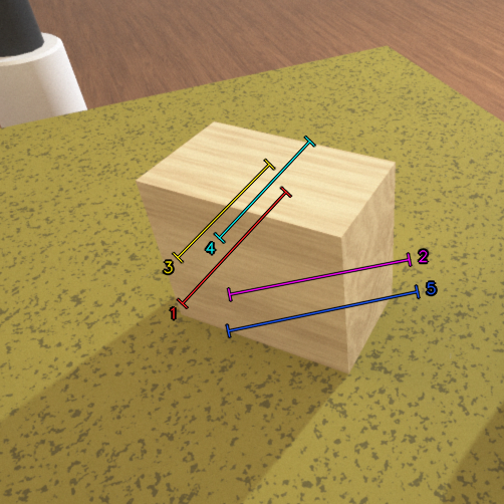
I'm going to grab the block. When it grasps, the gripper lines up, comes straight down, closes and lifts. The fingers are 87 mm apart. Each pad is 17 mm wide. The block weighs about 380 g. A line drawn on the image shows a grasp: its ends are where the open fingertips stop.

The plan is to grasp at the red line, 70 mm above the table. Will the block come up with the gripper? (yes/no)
no
